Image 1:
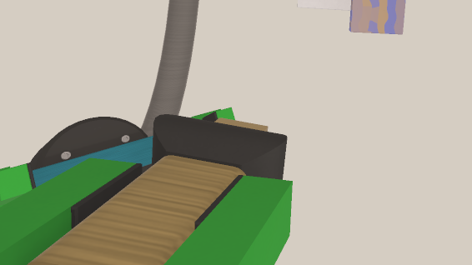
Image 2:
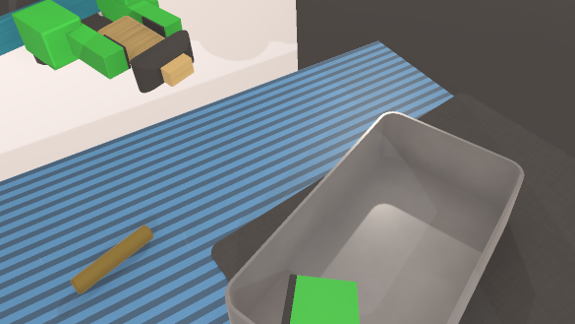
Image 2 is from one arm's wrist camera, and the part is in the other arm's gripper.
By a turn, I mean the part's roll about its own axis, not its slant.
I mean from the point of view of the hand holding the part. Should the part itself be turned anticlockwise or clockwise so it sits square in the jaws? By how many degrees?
Anticlockwise, 4 degrees
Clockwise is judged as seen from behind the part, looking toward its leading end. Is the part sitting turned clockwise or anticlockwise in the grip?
Clockwise
